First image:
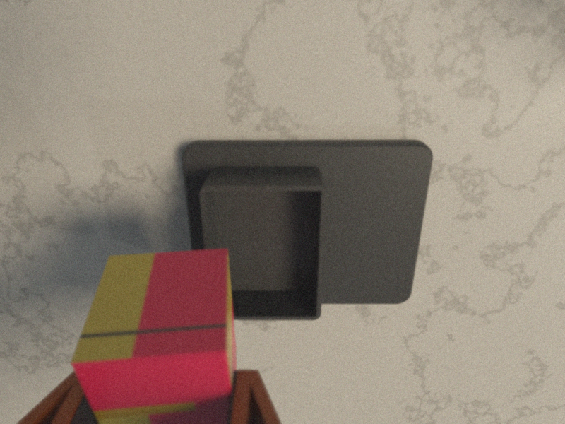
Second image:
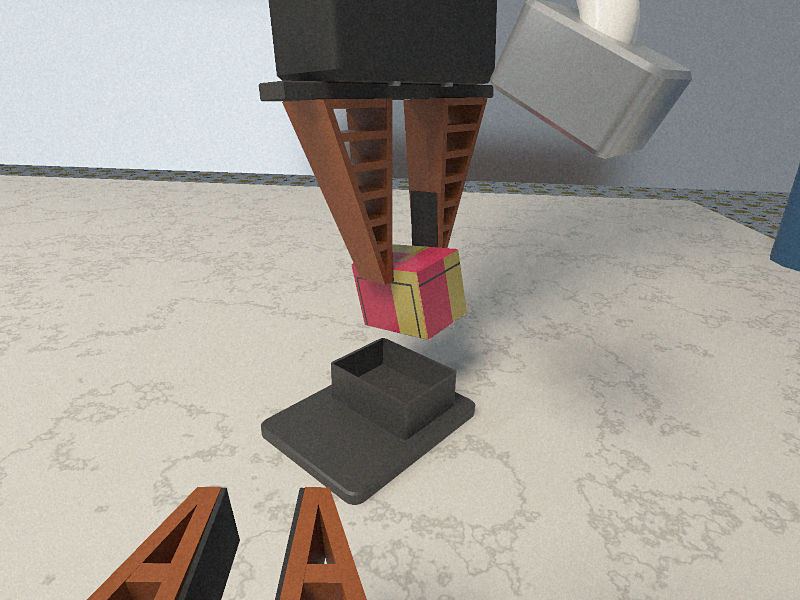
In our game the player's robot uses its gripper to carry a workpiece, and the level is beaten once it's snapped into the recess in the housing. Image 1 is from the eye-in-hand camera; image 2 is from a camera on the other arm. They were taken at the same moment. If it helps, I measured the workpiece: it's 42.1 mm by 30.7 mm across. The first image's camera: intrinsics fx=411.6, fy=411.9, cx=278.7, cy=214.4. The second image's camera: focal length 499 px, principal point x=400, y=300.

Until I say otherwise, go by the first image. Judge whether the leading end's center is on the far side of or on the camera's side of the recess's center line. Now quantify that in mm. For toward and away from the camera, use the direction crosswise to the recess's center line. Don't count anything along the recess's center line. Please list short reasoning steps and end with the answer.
The first image: leading end at x=180, y=305, recess at x=264, y=258
The second image: leading end at x=415, y=320, recess at x=393, y=367
Let g be the gap along the axis, d the offset away from the first image's camera, and s the offset to the right in the first image
s ≈ -21.9 mm
In the first image it looks 15.5 mm out along the axis: 0.52 g + 0.85 d + 0.14 s = 15.5
In the second image it looks 23.9 mm out along the axis: 0.85 g + 0.43 d - 0.29 s = 23.9
Solving: g = 13.9 mm, d = 13.3 mm
Answer: 13.3 mm to the far side

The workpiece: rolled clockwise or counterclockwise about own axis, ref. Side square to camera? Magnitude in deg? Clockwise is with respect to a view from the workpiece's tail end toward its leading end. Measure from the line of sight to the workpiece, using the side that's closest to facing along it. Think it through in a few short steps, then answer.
Across its leading end, its midline runs from x=129, y=308 to x=229, y=301
Square to the camera, that would run from x=128, y=301 to x=229, y=309
So it's rolled about 13° counterclockwise
Answer: 13° counterclockwise

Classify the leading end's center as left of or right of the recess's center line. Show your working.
Leading end at x=180, y=305, recess at x=264, y=258
Gap along the axis ≈ 13.6 mm
Pushed straight in, it lands at x=189, y=279
Its miss has a component of 68.5 px left
Scale that way ≈ 3.13 px/mm
Offset = 68.5 / 3.13 = 21.9 mm
Answer: Left

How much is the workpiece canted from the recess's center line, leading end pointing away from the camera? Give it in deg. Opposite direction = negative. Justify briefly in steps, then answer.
Leading end at x=180, y=305
30 mm back along its center line: x=167, y=400
If it were straight, that would be at x=150, y=386
The difference has a component of 13.0 px away from the camera
At about 3.06 px/mm, that's 13.0 / 3.06 = 4.2 mm
Its tail end leans asin(4.2 / 30) = 8° that way, so its leading end points towards the camera
Answer: -8
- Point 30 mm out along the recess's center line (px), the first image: x=259, y=320
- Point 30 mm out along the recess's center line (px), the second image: x=394, y=309
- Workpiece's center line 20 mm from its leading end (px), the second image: x=408, y=283
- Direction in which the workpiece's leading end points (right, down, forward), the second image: [0.18, 0.91, 0.36]
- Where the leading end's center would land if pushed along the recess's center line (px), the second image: x=414, y=343
